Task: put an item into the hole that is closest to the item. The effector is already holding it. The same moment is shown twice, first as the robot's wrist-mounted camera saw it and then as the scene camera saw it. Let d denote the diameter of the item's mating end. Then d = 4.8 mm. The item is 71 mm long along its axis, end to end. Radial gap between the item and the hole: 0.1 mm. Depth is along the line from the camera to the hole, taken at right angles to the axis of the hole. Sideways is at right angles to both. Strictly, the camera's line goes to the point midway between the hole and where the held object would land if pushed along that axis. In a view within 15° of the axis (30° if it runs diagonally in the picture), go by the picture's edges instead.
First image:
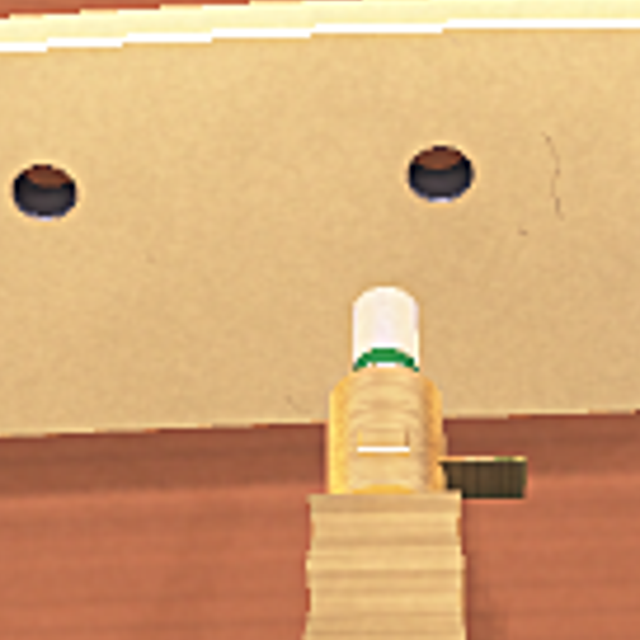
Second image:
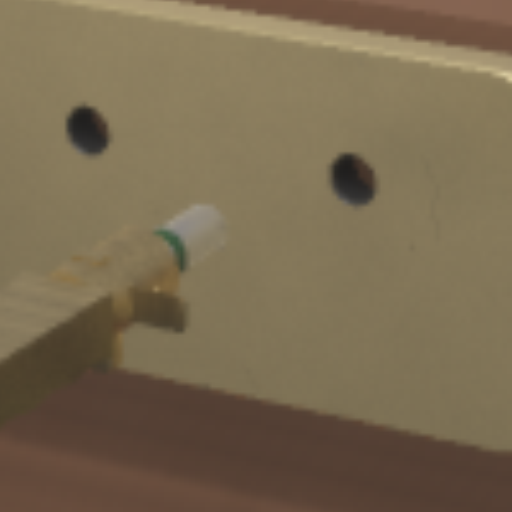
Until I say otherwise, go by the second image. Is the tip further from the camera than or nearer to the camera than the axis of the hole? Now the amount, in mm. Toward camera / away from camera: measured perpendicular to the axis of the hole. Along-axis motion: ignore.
4.1 mm further

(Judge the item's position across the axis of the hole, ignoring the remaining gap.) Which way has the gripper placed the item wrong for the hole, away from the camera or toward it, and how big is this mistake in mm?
Away from the camera, 4.1 mm.

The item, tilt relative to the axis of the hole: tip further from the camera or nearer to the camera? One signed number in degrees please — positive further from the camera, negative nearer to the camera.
-4

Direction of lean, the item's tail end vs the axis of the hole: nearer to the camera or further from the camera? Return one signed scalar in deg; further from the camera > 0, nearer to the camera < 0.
4

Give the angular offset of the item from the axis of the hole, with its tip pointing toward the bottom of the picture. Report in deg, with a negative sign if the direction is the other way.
-2

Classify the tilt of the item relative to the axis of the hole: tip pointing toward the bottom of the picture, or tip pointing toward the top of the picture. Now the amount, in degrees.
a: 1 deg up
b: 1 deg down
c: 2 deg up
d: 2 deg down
c
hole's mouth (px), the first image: (440, 174)
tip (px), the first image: (385, 310)
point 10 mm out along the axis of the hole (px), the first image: (446, 244)
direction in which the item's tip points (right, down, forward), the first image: [0.01, -0.77, 0.63]
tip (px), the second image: (208, 226)
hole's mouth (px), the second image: (352, 180)
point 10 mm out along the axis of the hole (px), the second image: (299, 209)
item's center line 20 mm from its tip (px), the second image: (86, 302)
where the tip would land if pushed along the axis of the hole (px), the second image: (310, 170)
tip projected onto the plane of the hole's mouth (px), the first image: (378, 175)

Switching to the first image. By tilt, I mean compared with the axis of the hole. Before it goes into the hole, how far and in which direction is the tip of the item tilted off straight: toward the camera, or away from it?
4° toward the camera

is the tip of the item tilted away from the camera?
no

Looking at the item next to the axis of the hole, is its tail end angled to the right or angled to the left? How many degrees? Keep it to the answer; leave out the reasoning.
2 deg left

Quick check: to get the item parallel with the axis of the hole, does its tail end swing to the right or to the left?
right
